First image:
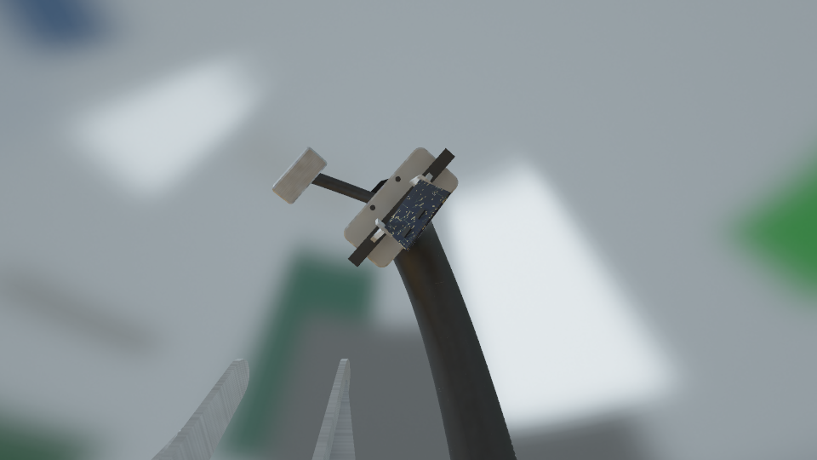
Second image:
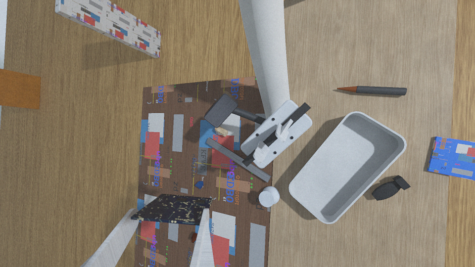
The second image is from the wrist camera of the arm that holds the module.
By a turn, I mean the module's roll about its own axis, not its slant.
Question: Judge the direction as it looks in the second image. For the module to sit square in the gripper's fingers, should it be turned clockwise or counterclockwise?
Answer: Counterclockwise

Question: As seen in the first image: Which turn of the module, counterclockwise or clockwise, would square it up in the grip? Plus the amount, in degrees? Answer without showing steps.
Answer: Clockwise, 5°
